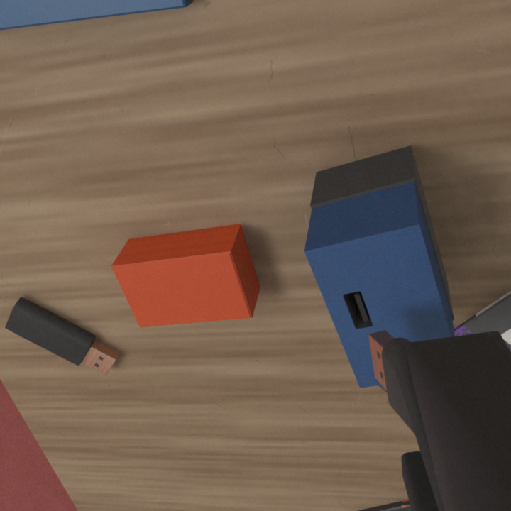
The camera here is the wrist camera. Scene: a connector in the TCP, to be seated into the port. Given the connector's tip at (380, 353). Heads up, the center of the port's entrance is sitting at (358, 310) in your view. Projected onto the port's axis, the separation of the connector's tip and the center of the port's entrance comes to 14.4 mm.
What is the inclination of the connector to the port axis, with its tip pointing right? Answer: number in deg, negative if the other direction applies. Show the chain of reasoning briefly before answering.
Tip at (380, 353)
10 mm back along its center line: (396, 370)
If it were straight, that would be at (380, 383)
The difference has a component of 15.6 px right
At about 4.42 px/mm, that's 15.6 / 4.42 = 3.5 mm
Its back end leans asin(3.5 / 10) = 20° that way, so its tip points left
Answer: -20

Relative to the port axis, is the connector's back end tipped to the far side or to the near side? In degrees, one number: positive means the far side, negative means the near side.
-21

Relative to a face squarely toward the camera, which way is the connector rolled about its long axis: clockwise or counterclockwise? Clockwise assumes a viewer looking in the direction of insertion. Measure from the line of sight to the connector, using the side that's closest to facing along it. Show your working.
Across its tip, its midline runs from (371, 356) to (388, 351)
Square to the camera, that would run from (373, 360) to (386, 347)
So it's rolled about 33° clockwise
Answer: clockwise

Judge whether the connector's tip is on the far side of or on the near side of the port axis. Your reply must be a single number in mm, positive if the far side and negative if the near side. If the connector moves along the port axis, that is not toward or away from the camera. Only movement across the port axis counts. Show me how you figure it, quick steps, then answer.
Tip at (380, 353), port at (358, 310)
Gap along the axis ≈ 14.4 mm
Pushed straight in, it lands at (379, 316)
Its miss has a component of 5.1 px to the far side
Scale that way ≈ 2.89 px/mm
Offset = 5.1 / 2.89 = 1.8 mm
Answer: 1.8

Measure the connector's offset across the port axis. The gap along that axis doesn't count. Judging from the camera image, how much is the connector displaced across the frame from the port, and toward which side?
5.7 mm toward the right

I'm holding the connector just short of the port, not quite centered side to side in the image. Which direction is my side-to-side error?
Rightward.

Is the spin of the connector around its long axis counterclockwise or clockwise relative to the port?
clockwise

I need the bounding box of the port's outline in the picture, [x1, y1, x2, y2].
[342, 290, 373, 329]

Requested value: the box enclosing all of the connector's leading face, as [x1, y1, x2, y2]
[367, 329, 391, 377]

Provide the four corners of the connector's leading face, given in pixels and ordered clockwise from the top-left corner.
(367, 333), (385, 329), (391, 373), (374, 377)

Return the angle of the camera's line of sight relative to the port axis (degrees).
39°

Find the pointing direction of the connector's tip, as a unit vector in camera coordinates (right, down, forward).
[-0.17, -0.21, 0.96]

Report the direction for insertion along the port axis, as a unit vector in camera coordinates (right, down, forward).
[0.17, -0.56, 0.81]
